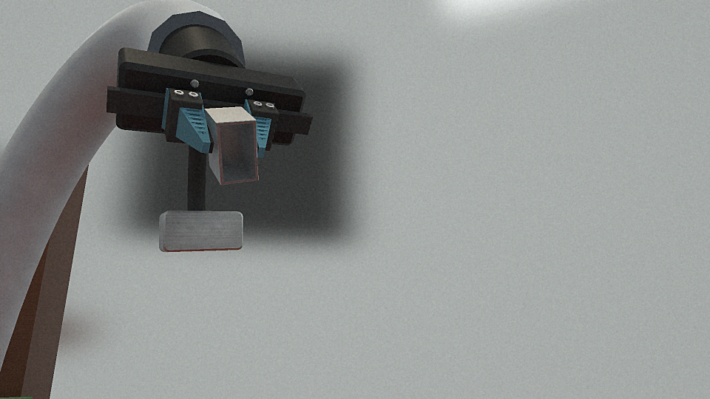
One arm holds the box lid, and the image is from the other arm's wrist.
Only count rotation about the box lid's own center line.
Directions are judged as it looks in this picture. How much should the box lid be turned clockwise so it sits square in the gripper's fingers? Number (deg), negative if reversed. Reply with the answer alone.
+11
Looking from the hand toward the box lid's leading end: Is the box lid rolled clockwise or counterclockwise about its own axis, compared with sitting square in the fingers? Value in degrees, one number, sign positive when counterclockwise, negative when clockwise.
-11
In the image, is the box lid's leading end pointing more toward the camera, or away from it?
toward
